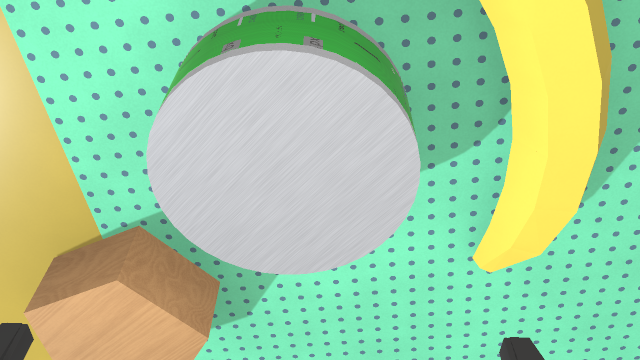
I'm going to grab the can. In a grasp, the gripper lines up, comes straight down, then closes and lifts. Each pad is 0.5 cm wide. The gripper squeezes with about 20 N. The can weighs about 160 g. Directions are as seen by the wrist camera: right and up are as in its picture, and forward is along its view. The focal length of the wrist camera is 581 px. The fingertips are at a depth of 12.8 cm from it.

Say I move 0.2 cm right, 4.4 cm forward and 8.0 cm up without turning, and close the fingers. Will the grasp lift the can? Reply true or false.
false
